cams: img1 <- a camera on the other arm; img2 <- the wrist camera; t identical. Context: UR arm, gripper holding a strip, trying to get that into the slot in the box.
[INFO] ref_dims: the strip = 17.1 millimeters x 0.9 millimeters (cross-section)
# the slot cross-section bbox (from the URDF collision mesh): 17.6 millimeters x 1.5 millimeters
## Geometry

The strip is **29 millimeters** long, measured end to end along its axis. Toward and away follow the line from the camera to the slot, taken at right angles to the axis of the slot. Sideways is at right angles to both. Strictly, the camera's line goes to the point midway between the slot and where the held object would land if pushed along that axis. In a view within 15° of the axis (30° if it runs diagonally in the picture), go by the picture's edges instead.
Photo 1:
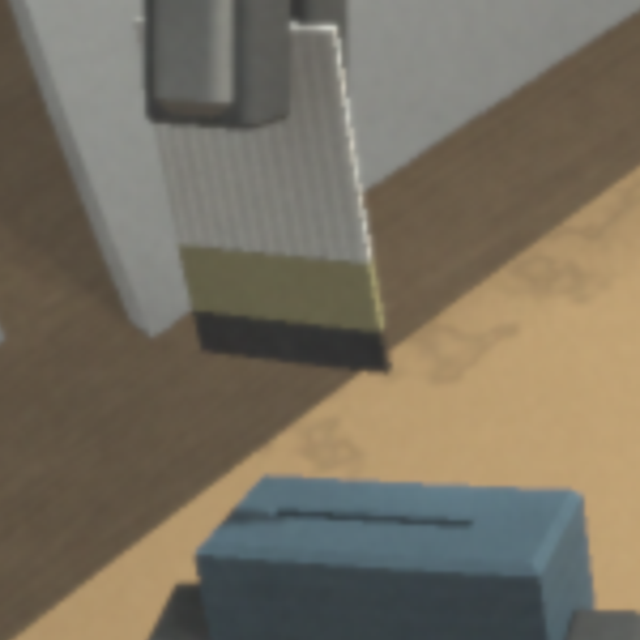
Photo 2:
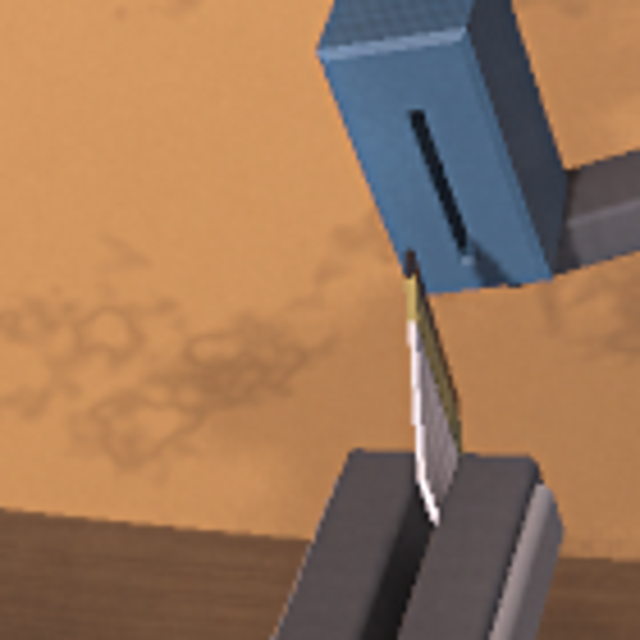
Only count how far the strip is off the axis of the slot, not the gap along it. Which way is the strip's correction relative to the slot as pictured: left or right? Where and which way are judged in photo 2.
Left

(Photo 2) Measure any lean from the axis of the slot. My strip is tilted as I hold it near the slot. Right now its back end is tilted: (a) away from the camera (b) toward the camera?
b

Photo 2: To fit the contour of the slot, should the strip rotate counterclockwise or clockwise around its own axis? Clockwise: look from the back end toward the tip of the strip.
counterclockwise

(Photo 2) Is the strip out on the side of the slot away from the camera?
Yes

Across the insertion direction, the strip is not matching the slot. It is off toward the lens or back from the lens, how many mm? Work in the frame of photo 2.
Back from the lens, 4.4 mm.

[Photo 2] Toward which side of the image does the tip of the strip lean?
Left

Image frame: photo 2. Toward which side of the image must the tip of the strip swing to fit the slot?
Right
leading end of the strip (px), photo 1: (294, 360)
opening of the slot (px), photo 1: (369, 516)
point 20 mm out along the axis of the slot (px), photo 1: (336, 284)
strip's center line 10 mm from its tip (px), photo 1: (272, 251)
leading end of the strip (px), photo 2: (431, 325)
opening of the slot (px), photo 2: (441, 188)
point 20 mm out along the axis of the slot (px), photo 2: (406, 338)
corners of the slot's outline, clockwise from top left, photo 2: (406, 114), (421, 112), (476, 259), (461, 261)
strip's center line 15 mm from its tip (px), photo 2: (439, 437)
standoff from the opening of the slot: 13.4 mm
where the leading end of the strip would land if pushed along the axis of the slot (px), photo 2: (453, 228)
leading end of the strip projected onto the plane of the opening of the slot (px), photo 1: (318, 511)

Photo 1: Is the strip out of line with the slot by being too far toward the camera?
No

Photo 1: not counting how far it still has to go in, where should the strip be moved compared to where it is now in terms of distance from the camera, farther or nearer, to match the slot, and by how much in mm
nearer, 2.3 mm
